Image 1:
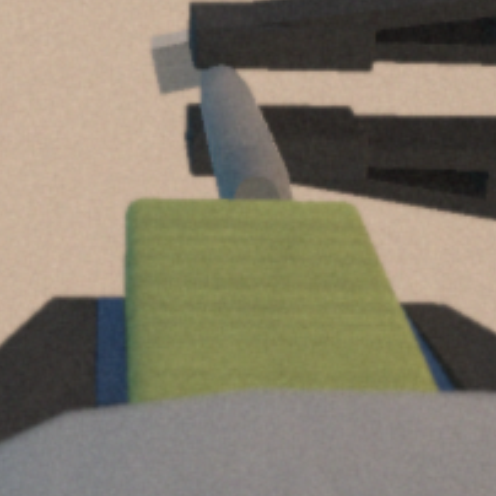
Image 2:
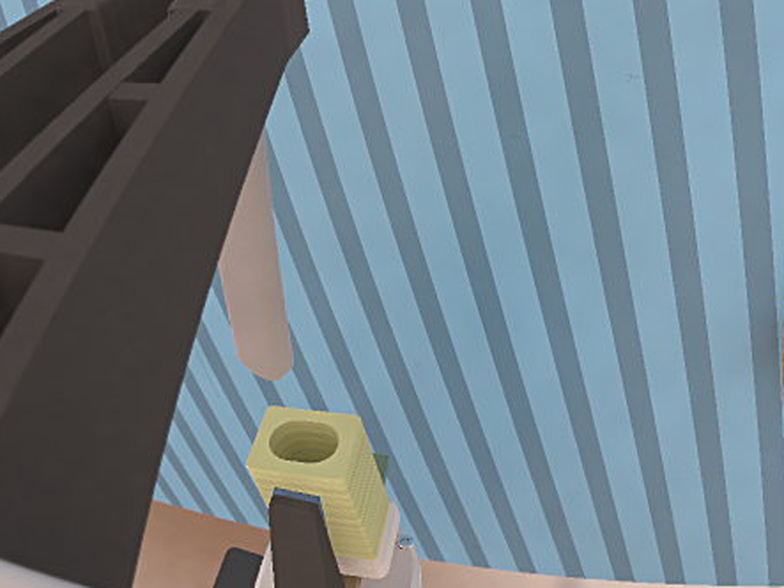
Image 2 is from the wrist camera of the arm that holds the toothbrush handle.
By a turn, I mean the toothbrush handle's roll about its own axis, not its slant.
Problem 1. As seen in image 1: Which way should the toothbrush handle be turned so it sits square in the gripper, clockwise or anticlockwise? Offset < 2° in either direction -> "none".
Clockwise
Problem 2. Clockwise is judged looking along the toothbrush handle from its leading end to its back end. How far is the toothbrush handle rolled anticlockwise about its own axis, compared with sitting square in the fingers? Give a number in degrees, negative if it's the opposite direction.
14
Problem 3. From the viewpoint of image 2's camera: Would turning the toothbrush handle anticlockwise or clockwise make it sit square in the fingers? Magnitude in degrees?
Anticlockwise, 14°
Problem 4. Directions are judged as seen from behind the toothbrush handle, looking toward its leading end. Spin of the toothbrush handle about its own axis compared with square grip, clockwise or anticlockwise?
Clockwise
